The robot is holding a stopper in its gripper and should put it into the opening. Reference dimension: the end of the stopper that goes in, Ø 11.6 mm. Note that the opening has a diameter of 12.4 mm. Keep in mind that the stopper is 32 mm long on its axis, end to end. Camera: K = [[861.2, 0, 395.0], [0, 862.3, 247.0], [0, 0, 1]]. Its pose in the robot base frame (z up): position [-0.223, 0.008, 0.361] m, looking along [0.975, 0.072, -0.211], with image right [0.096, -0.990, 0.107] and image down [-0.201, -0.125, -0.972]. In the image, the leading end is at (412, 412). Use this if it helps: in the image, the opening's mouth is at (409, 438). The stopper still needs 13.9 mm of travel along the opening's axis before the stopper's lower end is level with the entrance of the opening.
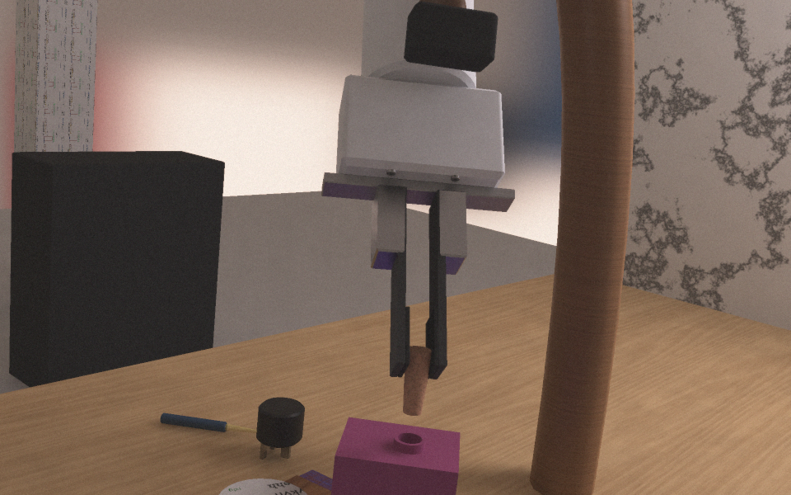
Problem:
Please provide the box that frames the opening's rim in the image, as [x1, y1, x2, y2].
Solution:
[397, 432, 422, 443]
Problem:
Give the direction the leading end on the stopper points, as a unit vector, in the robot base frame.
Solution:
[-0.02, -0.01, -1.00]
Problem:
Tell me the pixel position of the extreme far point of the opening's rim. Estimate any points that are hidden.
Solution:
(410, 433)
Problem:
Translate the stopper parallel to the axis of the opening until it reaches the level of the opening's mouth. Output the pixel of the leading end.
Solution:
(409, 438)
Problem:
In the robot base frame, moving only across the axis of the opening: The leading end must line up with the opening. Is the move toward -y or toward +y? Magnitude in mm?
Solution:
-y, 0.4 mm
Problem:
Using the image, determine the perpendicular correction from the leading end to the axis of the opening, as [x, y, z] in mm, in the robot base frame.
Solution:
[0.1, -0.4, 0.0]
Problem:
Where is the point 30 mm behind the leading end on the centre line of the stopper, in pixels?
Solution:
(418, 354)
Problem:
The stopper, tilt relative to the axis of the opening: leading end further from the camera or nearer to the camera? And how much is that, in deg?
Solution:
nearer, 1.2°
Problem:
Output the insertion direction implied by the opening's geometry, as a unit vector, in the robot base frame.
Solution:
[0.00, 0.00, -1.00]
